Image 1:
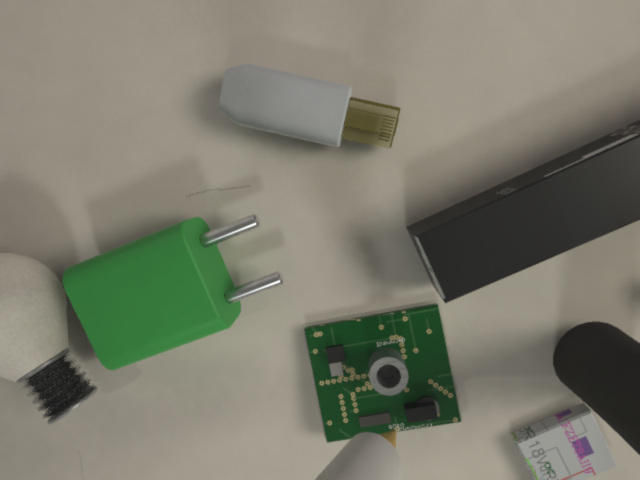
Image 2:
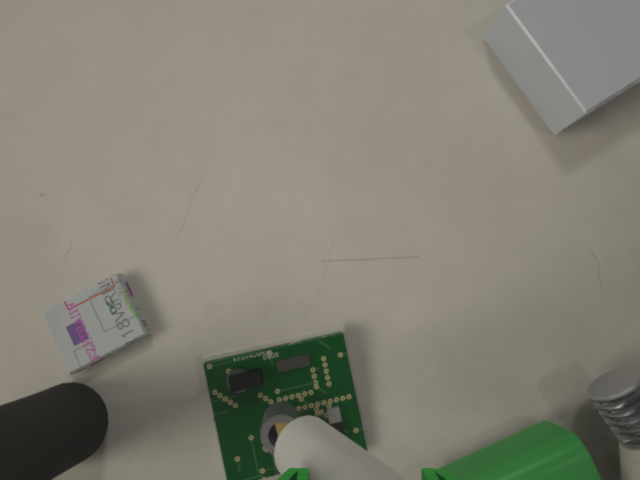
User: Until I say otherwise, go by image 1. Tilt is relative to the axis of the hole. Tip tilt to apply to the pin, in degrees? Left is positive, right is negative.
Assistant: +22°

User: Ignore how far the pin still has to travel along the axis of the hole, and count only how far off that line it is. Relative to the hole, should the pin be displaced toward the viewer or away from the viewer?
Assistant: Toward the viewer
